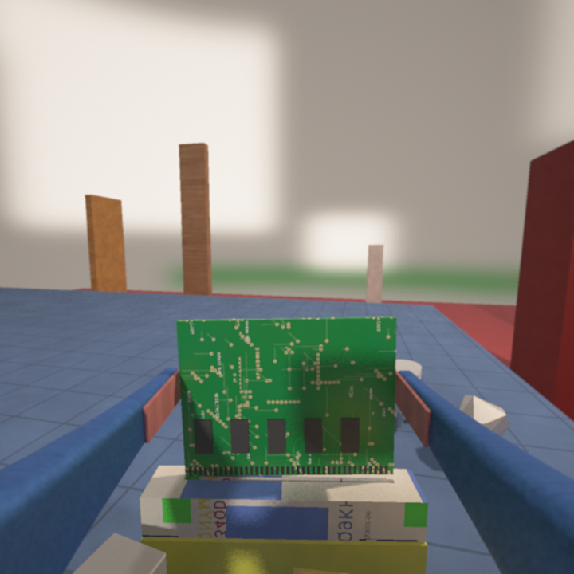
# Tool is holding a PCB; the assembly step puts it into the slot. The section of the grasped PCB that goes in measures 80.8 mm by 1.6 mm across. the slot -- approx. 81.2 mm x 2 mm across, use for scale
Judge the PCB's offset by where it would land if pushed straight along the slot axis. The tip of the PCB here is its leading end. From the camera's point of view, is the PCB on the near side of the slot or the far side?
The far side.
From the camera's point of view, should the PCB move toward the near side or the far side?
Toward the near side.
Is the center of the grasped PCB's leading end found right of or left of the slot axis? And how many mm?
0.0 mm
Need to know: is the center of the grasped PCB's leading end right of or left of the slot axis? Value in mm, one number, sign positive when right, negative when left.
0.0
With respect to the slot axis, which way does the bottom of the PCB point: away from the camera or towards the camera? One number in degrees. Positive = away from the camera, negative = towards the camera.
-1
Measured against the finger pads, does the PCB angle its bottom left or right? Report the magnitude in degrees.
right, 1°
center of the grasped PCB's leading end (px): (288, 474)
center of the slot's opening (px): (288, 479)
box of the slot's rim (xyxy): [187, 476, 390, 482]
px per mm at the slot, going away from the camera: 1.8
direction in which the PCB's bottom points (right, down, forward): [0.02, 0.99, 0.12]
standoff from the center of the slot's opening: 1.1 mm
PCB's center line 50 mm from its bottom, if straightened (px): (289, 350)
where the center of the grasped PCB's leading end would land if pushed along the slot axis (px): (288, 477)
